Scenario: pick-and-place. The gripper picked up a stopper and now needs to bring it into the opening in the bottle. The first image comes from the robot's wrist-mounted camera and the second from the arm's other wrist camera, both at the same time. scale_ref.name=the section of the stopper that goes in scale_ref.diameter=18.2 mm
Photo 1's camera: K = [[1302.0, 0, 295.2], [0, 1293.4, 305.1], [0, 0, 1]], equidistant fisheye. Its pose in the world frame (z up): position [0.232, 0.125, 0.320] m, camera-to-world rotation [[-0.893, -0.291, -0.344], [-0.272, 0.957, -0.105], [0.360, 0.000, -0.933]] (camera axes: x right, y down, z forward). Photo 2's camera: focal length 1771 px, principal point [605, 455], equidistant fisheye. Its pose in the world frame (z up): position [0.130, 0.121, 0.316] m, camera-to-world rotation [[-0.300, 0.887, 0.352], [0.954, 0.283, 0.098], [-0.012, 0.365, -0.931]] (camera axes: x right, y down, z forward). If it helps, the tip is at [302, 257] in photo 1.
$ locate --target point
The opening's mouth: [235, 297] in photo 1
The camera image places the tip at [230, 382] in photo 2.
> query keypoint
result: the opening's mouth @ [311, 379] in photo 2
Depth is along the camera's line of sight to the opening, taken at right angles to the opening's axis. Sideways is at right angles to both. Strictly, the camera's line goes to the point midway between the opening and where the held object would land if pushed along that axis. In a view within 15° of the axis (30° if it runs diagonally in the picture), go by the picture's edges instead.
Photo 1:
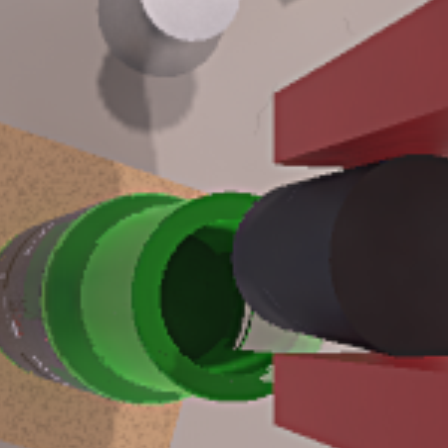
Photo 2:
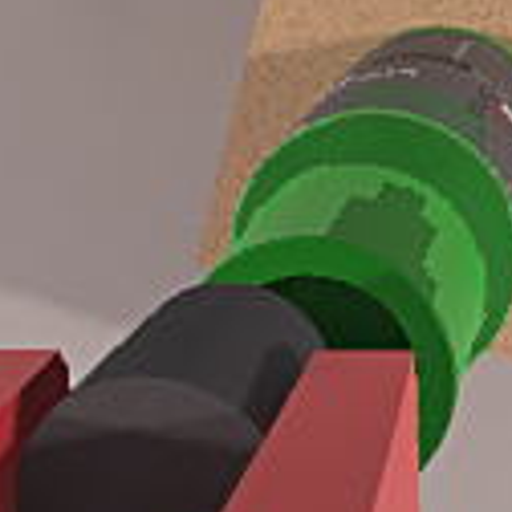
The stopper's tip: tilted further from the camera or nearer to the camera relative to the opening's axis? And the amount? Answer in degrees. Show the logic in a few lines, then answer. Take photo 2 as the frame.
Tip at [230, 382]
20 mm back along its center line: [179, 469]
If it were straight, that would be at [171, 476]
The difference has a component of 10.0 px nearer to the camera
At about 12.79 px/mm, that's 10.0 / 12.79 = 0.8 mm
Its rear end leans asin(0.8 / 20) = 2° that way, so its tip points further from the camera
So: 2 degrees further

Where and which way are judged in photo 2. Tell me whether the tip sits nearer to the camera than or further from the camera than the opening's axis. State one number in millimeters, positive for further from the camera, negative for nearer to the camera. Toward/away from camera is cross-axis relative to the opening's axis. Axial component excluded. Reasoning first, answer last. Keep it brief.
Photo 2: tip at [230, 382], opening at [311, 379]
Photo 1: tip at [302, 257], opening at [235, 297]
Let g be the gap along the axis, d the offset away from photo 2's camera, and s the offset to the right in photo 2
s ≈ -5.8 mm
In photo 2 it looks 3.2 mm out along the axis: 0.37 g + 0.93 d + 0.05 s = 3.2
In photo 1 it looks 7.6 mm out along the axis: 0.32 g - 0.8 d - 0.51 s = 7.6
Solving: g = 12.0 mm, d = -1.0 mm
So: -1.0
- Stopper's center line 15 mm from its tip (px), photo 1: [360, 257]
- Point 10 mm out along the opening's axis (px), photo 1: [263, 296]
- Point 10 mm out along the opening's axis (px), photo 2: [291, 418]
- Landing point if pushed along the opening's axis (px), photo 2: [259, 336]
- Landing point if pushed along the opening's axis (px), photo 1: [265, 260]

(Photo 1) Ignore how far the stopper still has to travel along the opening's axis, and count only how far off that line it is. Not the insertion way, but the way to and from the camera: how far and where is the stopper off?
4.1 mm too far from the camera

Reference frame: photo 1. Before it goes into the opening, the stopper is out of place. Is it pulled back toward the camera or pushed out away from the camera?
Pushed out

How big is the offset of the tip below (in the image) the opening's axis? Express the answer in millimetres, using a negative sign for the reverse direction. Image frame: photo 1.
-4.2

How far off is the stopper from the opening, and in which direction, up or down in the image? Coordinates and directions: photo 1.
4.2 mm up
